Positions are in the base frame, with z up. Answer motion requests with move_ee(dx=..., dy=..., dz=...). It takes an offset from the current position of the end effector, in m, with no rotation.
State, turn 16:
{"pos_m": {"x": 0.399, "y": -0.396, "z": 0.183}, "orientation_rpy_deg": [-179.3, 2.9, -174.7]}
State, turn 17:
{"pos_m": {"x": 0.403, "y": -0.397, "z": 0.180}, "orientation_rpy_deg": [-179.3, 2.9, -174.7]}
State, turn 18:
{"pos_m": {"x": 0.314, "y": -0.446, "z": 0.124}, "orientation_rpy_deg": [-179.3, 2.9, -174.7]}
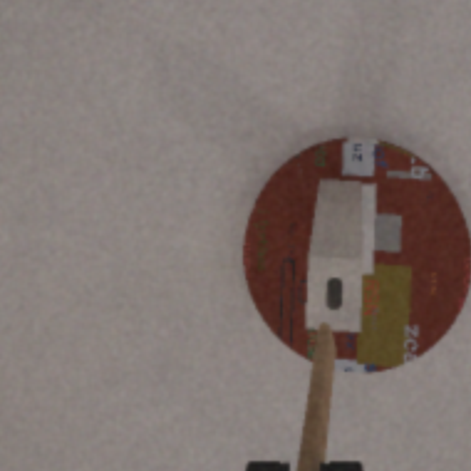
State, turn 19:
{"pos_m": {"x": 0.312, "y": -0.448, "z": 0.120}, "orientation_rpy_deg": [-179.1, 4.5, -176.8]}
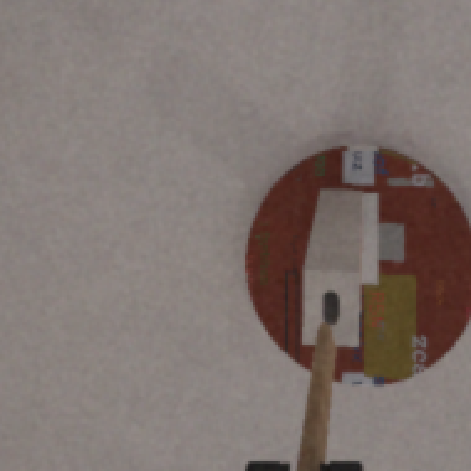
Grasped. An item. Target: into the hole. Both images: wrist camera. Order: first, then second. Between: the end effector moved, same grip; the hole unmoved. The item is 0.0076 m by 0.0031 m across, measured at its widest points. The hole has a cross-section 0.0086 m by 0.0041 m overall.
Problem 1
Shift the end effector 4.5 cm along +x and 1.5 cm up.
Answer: move_ee(dx=0.045, dy=0.000, dz=0.015)

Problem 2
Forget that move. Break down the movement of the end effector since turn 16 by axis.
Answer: {"x": -0.087, "y": -0.052, "z": -0.063}

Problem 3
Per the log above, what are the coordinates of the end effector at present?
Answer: {"x": 0.312, "y": -0.448, "z": 0.120}

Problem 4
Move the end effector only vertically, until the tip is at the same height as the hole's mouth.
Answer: move_ee(dx=0.000, dy=0.000, dz=-0.016)
